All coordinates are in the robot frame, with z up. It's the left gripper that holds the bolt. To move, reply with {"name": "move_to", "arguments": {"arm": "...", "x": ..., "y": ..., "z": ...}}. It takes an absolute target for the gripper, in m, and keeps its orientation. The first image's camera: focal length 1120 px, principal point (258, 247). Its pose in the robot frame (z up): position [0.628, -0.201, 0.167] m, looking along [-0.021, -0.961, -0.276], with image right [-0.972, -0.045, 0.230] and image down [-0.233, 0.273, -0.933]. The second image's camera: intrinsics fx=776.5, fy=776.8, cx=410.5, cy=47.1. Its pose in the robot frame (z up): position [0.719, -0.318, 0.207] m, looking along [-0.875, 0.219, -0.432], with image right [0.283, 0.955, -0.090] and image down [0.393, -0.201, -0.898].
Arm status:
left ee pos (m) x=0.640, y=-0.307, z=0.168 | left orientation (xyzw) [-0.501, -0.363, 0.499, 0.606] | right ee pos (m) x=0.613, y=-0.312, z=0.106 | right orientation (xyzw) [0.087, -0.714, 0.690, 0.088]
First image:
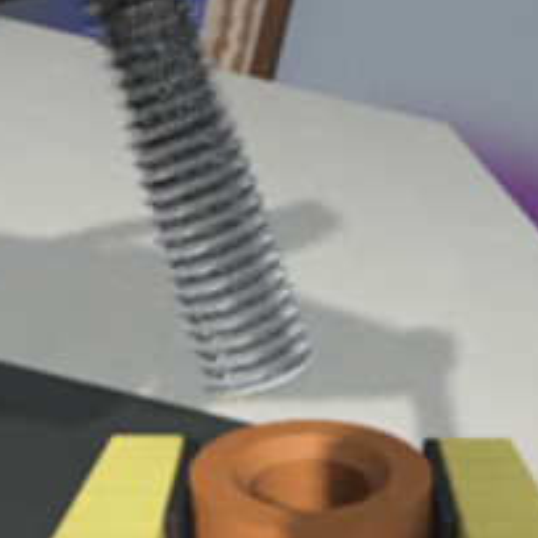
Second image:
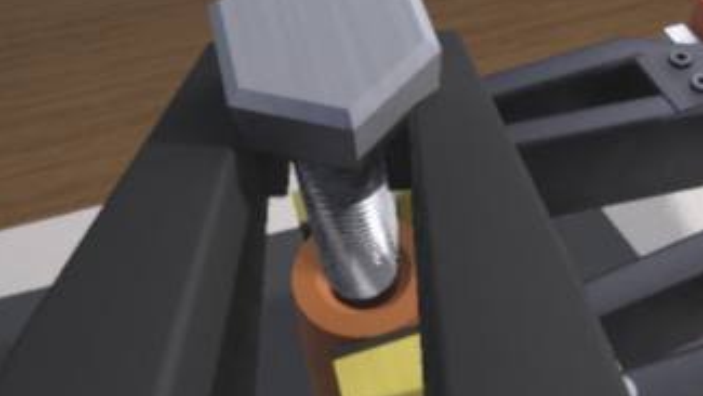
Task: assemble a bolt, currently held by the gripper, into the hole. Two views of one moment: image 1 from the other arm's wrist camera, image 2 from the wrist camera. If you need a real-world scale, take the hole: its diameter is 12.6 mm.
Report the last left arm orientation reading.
[-0.501, -0.363, 0.499, 0.606]
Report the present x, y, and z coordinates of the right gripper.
x=0.613, y=-0.312, z=0.106
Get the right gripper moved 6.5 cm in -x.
{"name": "move_to", "arguments": {"arm": "right", "x": 0.548, "y": -0.312, "z": 0.106}}
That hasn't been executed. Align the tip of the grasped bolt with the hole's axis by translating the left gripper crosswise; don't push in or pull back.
{"name": "move_to", "arguments": {"arm": "left", "x": 0.635, "y": -0.306, "z": 0.169}}
